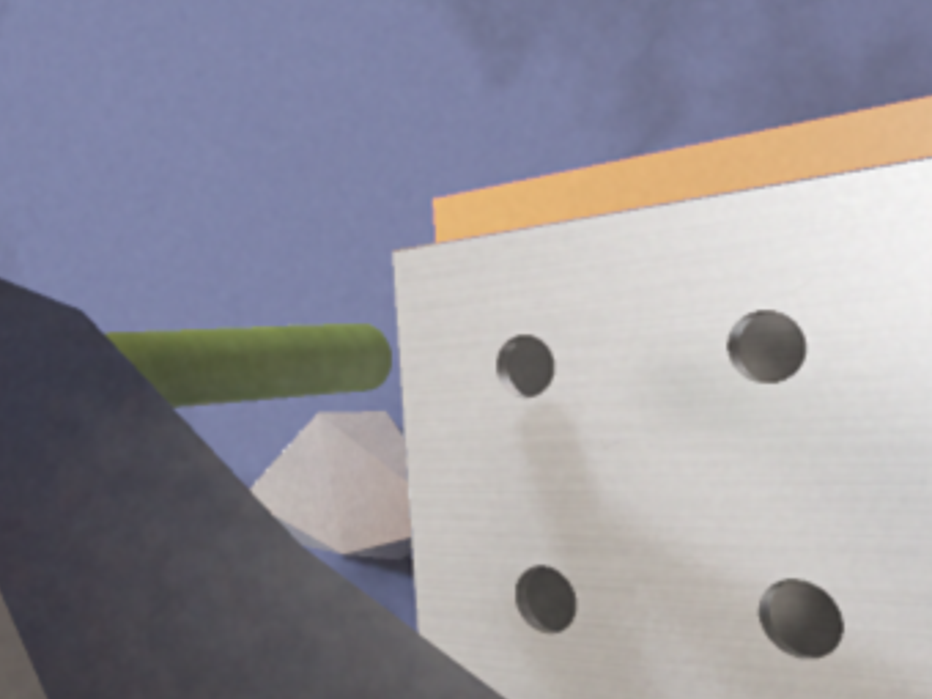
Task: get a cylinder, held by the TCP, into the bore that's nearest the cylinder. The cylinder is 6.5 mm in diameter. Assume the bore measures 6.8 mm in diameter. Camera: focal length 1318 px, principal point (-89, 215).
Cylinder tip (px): (362, 356)
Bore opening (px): (524, 366)
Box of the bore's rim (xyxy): [495, 334, 555, 398]
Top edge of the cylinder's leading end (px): (362, 322)
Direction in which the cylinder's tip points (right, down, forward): [0.81, 0.02, 0.58]
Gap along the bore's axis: 27.2 mm
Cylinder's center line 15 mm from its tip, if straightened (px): (250, 346)
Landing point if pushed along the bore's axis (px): (532, 372)
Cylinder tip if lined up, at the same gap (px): (355, 349)
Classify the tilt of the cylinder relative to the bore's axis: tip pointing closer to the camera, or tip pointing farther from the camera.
Farther
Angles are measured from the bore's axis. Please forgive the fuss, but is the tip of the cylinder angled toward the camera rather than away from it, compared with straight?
No
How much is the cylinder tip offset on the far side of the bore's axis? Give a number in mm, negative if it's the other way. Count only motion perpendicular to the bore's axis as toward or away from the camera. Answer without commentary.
-0.9
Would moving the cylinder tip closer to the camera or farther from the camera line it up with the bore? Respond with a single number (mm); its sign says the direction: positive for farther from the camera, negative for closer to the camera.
+0.9
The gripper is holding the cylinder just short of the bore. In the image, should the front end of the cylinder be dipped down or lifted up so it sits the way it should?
down
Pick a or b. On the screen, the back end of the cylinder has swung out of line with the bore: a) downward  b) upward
a
